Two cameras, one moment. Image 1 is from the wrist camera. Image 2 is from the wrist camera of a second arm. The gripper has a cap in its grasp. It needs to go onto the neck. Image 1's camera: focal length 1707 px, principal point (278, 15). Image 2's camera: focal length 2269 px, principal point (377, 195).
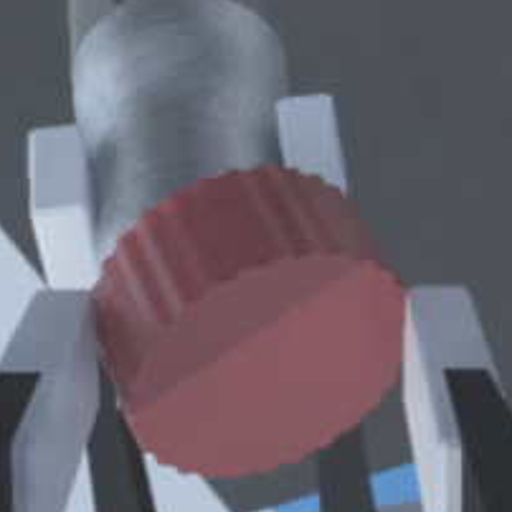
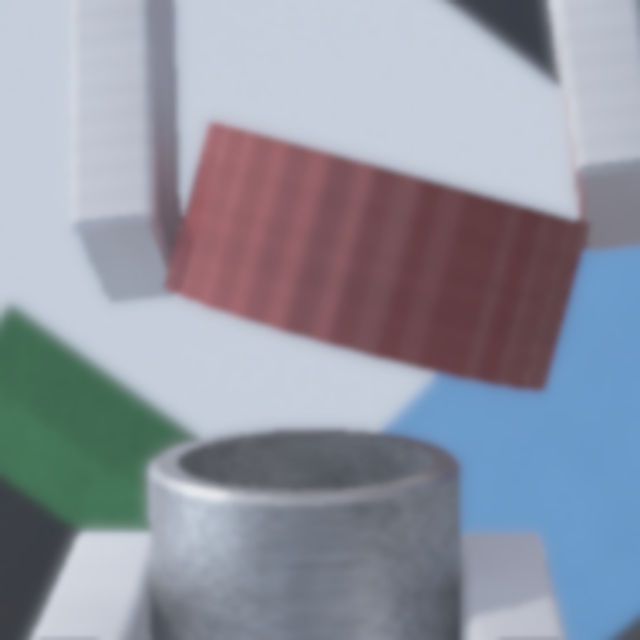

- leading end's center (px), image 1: (228, 279)
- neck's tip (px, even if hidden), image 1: (200, 295)
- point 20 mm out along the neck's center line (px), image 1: (218, 482)
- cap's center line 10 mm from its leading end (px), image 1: (269, 359)
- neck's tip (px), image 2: (305, 459)
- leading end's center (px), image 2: (354, 337)
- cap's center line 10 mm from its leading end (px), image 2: (395, 189)
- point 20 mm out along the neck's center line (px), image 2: (303, 134)
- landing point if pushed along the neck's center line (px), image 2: (355, 426)
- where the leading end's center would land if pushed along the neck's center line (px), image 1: (223, 228)
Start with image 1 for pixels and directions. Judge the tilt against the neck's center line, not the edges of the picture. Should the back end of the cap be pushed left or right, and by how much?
Left, 15°
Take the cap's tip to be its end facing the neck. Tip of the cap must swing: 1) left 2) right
2
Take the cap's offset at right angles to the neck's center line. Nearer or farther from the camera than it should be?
nearer
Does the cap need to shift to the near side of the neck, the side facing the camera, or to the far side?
far
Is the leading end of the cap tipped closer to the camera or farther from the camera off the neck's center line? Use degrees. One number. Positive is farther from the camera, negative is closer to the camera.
+6
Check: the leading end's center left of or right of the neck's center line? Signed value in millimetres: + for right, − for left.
+3
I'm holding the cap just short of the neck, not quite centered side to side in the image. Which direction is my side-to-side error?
Rightward.
